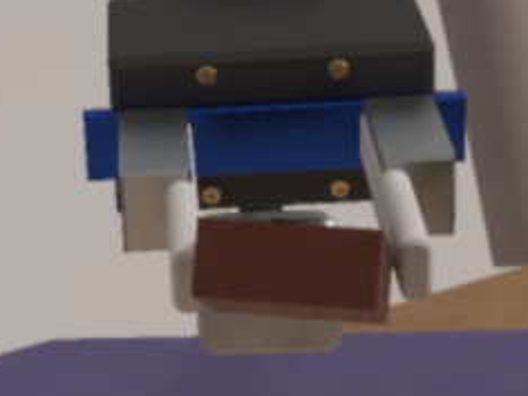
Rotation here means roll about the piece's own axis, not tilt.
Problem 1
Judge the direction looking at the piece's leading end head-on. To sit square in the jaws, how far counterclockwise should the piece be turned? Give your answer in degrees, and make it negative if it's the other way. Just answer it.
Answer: 8
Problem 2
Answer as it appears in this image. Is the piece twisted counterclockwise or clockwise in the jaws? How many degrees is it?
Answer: clockwise, 8°
